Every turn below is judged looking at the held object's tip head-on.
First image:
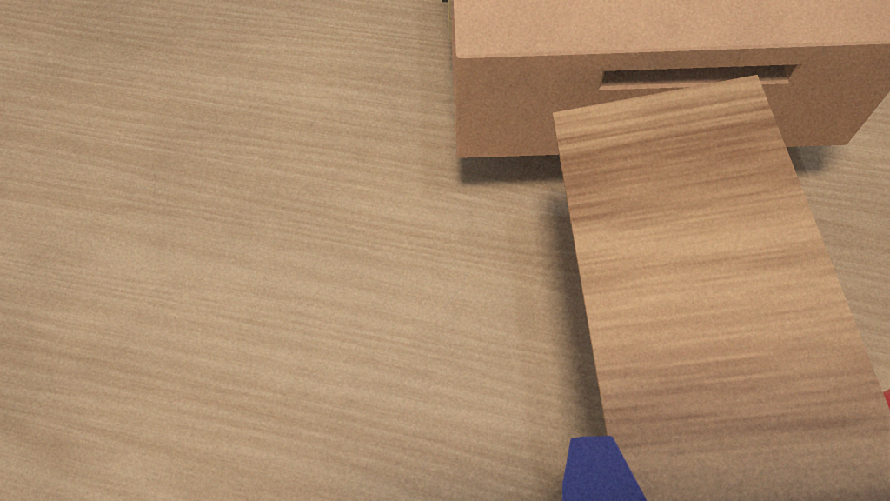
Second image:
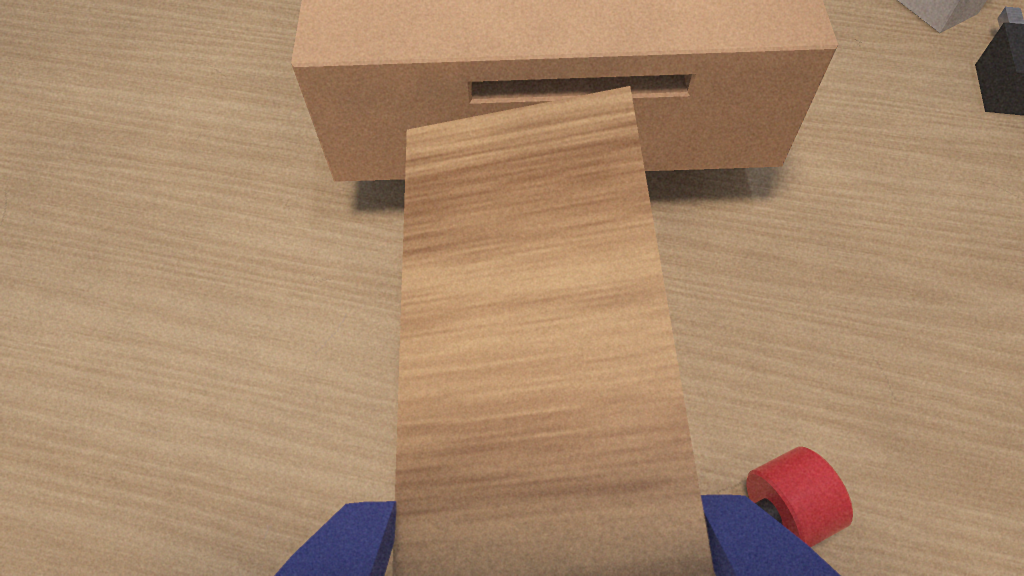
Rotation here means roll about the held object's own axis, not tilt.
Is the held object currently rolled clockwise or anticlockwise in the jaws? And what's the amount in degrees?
12° clockwise
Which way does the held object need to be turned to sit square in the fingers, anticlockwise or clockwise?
Anticlockwise
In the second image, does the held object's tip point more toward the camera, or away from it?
Away
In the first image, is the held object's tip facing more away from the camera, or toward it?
Away
